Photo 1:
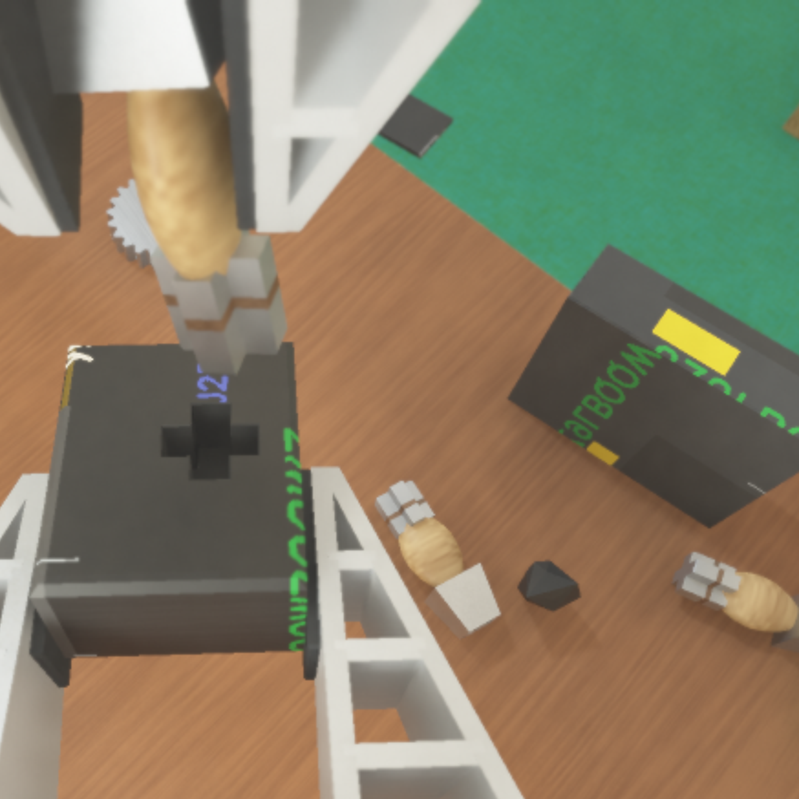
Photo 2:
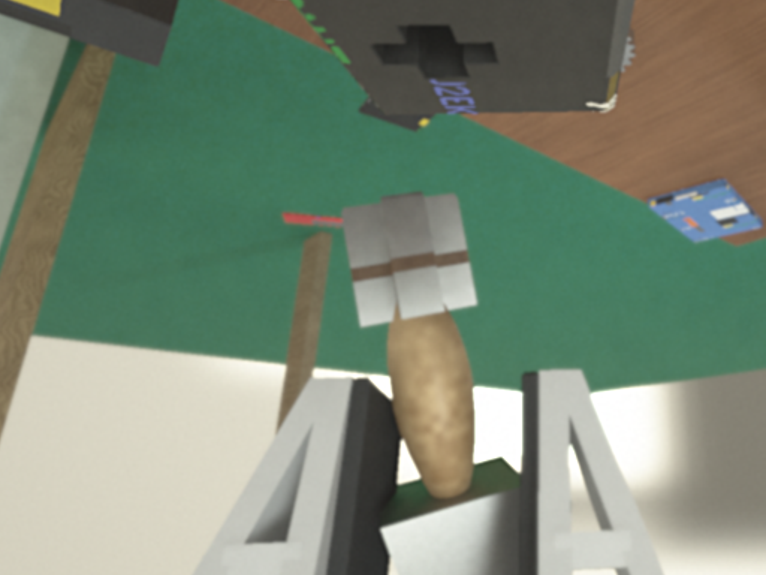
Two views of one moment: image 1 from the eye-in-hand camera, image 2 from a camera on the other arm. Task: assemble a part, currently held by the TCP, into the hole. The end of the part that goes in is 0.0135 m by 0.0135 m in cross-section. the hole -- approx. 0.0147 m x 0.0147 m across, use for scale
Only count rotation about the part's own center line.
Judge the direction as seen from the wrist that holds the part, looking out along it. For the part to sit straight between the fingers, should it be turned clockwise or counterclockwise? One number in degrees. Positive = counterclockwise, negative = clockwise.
17
